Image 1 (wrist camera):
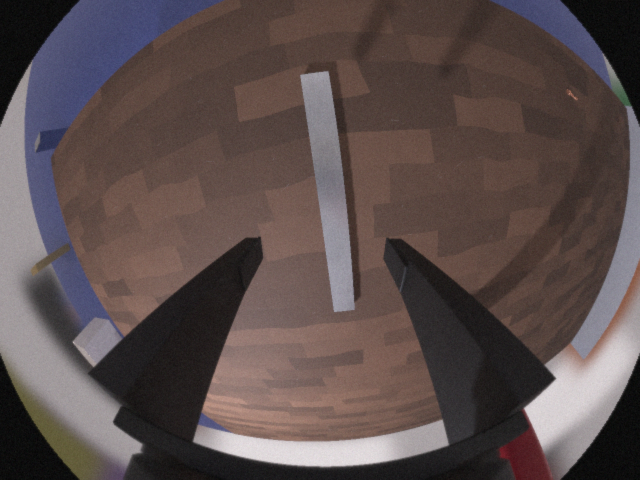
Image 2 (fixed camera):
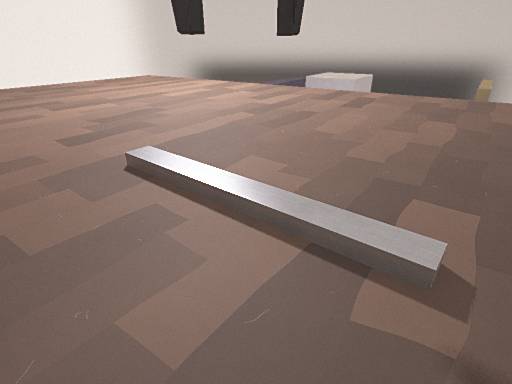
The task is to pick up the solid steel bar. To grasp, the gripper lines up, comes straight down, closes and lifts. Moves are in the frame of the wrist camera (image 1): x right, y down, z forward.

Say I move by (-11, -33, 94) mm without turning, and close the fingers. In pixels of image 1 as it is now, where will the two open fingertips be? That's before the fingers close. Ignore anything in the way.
(277, 210) and (343, 210)

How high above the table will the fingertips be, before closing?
6 mm

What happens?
A finger hits the solid steel bar on the way in.
